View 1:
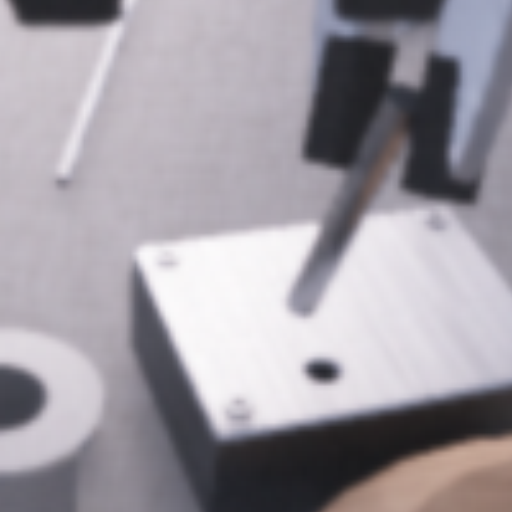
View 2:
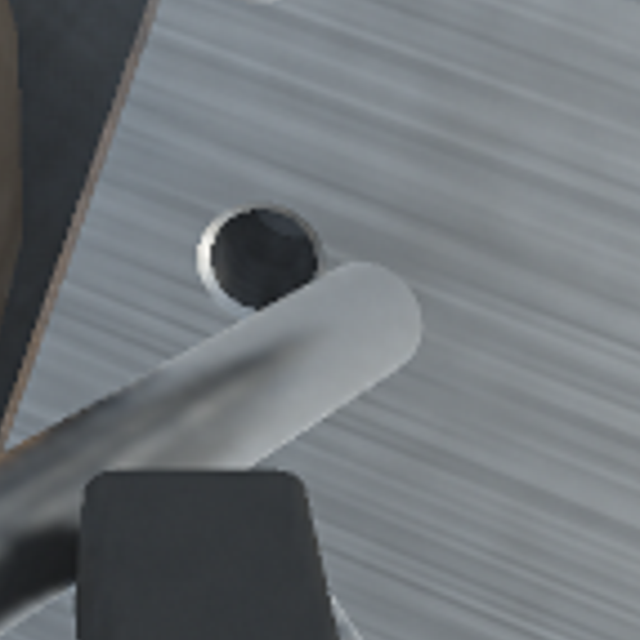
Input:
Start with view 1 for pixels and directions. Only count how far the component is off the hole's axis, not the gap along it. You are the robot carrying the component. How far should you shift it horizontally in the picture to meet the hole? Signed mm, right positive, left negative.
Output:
+5 mm
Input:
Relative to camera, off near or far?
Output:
Far
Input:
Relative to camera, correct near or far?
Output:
Near
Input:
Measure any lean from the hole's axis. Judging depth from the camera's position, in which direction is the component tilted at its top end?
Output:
Toward the camera's position
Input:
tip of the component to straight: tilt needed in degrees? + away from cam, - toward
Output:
-15°
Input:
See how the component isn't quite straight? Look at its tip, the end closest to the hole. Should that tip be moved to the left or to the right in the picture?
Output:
Right
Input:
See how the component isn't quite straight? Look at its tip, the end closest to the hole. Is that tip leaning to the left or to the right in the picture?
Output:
Left
